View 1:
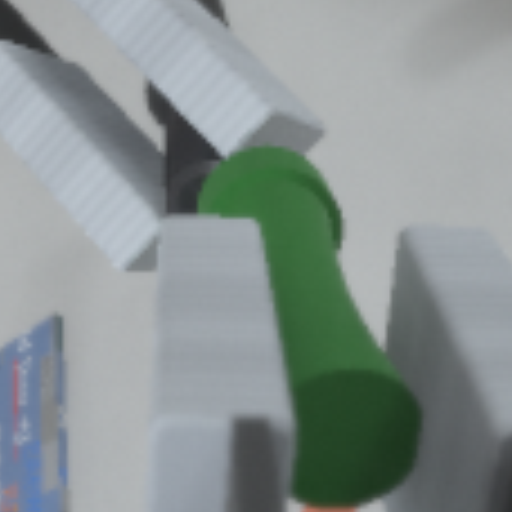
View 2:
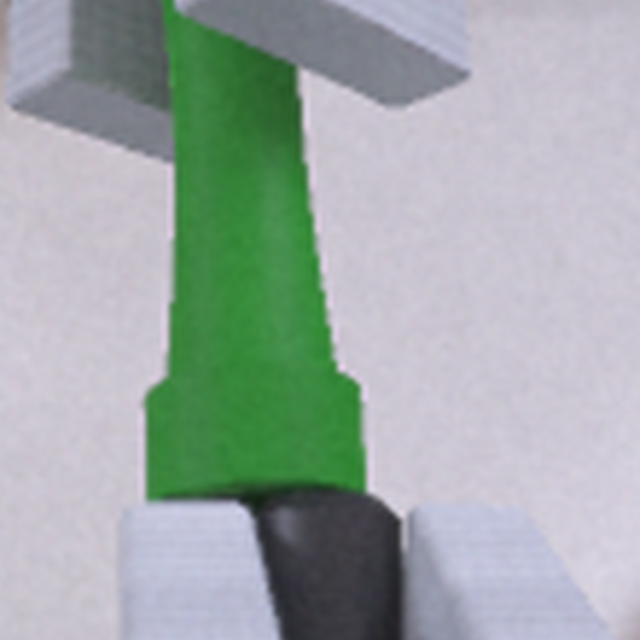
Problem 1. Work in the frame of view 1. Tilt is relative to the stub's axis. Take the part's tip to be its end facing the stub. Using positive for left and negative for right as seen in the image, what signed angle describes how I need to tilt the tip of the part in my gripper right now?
-2°
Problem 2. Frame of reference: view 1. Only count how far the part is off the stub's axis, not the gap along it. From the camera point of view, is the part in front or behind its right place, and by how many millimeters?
Behind, 1 mm
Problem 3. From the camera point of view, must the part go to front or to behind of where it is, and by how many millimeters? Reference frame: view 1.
To front, 1 mm
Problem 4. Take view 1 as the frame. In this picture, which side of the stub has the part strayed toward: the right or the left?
It has strayed toward the right.
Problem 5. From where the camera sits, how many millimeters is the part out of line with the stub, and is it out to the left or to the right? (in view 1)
7 mm, to the right
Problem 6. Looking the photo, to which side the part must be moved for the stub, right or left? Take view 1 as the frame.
Left
